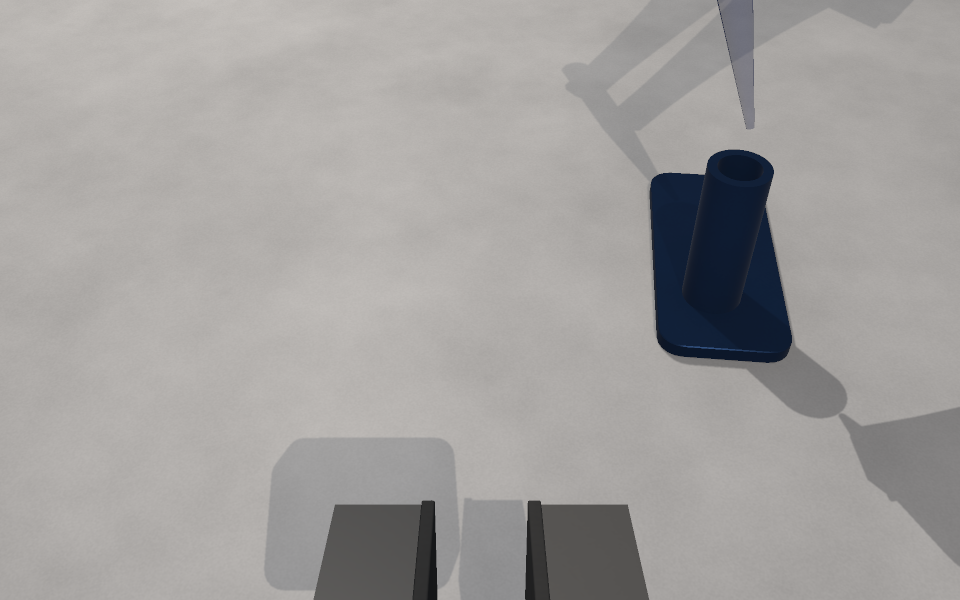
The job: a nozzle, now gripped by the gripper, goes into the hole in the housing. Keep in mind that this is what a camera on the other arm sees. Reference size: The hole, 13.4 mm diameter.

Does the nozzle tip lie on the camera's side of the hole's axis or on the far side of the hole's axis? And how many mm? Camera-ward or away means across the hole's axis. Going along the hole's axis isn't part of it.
0 mm

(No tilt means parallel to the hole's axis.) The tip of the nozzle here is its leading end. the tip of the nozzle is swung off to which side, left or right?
right

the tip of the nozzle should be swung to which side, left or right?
left

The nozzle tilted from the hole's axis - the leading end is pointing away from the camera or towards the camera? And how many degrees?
Towards, 11 degrees

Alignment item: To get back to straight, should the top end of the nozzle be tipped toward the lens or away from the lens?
The top end should be tipped 11° toward the lens.

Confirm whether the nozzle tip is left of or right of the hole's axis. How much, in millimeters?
0 mm

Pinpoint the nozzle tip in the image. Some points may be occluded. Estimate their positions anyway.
(750,128)

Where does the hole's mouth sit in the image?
(740,167)

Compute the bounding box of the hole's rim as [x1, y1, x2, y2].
[717, 154, 763, 181]

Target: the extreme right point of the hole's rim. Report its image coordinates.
(763,171)

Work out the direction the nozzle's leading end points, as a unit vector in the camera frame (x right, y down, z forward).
[0.24, 0.87, 0.43]

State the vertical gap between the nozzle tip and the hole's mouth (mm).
14 mm

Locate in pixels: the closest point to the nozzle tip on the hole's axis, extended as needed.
(749,128)

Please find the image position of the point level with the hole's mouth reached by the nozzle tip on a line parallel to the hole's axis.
(741,167)
